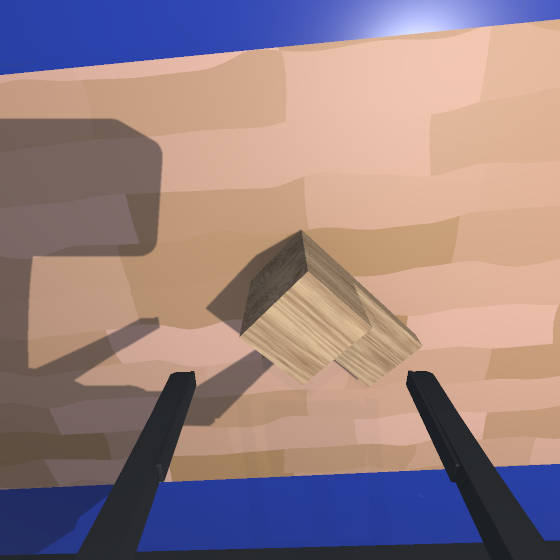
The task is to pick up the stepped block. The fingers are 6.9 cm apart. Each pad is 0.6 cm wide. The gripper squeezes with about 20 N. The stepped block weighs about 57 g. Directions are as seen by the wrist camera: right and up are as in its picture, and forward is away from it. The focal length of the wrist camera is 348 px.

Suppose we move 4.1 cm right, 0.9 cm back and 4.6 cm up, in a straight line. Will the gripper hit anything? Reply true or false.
false

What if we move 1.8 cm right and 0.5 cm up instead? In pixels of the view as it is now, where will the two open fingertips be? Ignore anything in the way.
[251, 362] and [463, 361]

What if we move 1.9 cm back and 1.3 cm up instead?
[179, 350] and [431, 349]

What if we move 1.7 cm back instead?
[180, 395] and [429, 394]

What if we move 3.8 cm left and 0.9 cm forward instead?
[94, 370] and [289, 370]

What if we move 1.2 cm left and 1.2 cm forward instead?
[171, 368] and [362, 368]

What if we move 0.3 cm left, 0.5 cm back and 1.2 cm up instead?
[180, 343] and [401, 342]

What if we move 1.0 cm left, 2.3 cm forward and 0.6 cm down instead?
[184, 376] and [359, 376]

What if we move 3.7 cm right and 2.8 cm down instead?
[307, 463] and [519, 463]
